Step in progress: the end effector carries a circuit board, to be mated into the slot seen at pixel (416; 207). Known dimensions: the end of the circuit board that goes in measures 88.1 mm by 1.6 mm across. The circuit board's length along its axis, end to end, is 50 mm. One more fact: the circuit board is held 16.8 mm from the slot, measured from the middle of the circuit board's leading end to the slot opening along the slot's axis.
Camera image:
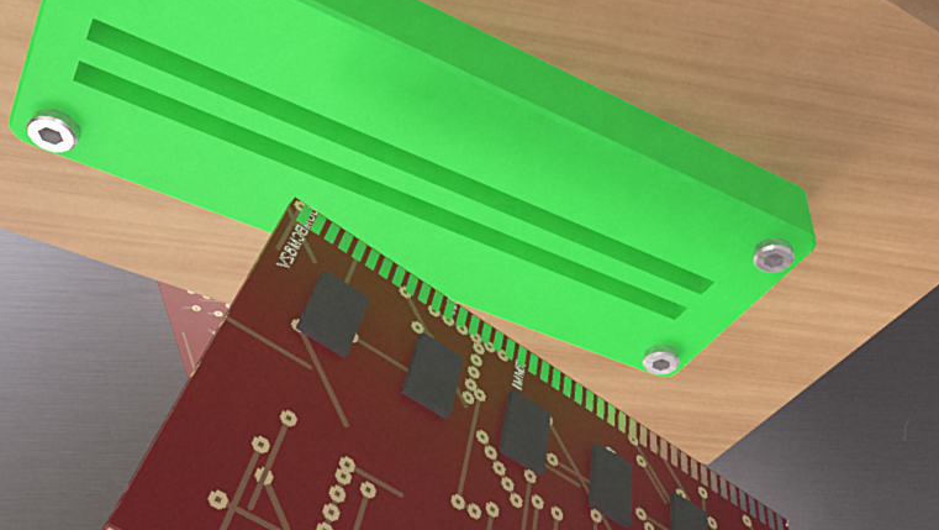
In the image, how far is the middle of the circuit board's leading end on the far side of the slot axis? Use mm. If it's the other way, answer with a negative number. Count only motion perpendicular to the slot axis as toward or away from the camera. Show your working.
Leading end at (564, 378), slot at (416, 207)
Gap along the axis ≈ 16.8 mm
Pushed straight in, it lands at (567, 286)
Its miss has a component of 63.1 px further from the camera
Scale that way ≈ 4.65 px/mm
Offset = 63.1 / 4.65 = 13.6 mm
So: 13.6

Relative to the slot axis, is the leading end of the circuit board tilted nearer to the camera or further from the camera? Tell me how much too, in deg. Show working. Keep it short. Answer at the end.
If it were straight, the circuit board would be seen about 55° from end-on
It's seen about 43° from end-on
Its rear end leans 55 - 43 = 12° nearer to the camera, so its leading end points further from the camera
So: Further, 12°

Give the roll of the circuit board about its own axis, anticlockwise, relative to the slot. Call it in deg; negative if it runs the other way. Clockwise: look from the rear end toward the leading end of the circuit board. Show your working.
Across its leading end, its midline runs from (306, 209) to (774, 515)
Matched to the slot, that would run from (282, 243) to (803, 492)
So it's rolled about 9° clockwise
So: -9

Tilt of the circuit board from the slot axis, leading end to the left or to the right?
Right
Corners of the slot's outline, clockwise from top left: (81, 61), (686, 307), (673, 319), (75, 81)
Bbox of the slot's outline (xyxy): [75, 61, 686, 319]
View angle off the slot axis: 46°
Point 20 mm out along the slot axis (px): (394, 320)
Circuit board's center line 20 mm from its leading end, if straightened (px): (559, 512)
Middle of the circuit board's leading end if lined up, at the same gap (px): (398, 300)
